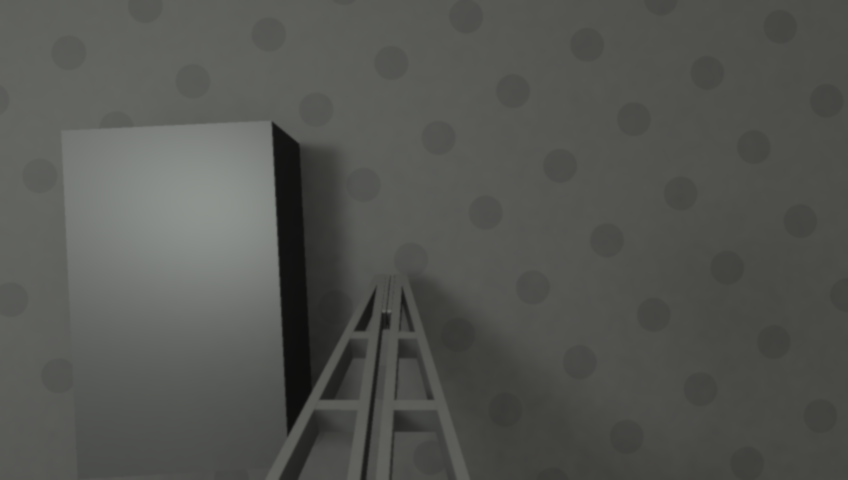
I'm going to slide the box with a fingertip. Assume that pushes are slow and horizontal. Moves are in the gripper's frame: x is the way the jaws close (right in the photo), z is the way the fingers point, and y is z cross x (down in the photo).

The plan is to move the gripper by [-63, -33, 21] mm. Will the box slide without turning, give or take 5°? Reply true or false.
false
